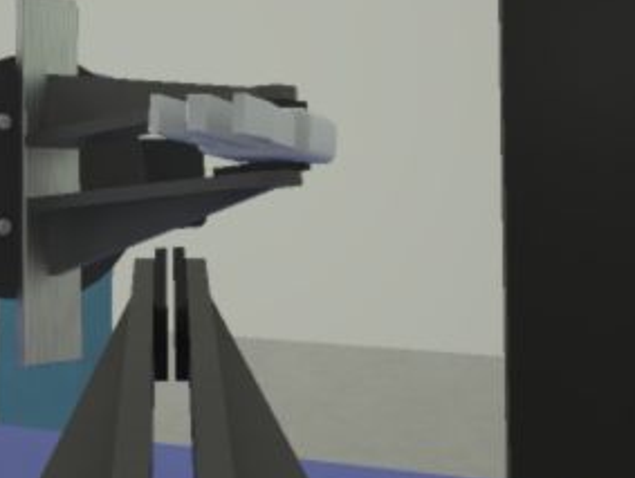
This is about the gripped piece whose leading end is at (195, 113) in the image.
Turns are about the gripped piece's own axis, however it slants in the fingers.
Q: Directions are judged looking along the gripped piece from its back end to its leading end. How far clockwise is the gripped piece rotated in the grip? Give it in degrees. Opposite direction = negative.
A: -5.1
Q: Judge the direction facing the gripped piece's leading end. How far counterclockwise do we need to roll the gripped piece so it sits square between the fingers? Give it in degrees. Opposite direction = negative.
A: 5.1
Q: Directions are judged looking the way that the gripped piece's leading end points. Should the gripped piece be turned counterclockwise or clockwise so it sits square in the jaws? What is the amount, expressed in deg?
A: Clockwise, 5.1 degrees
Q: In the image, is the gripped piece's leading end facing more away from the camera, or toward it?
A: Toward
